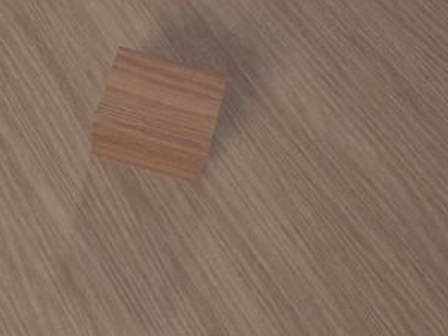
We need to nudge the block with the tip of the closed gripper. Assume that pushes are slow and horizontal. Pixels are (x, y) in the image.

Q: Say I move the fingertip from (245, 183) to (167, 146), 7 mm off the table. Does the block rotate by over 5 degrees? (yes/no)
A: yes
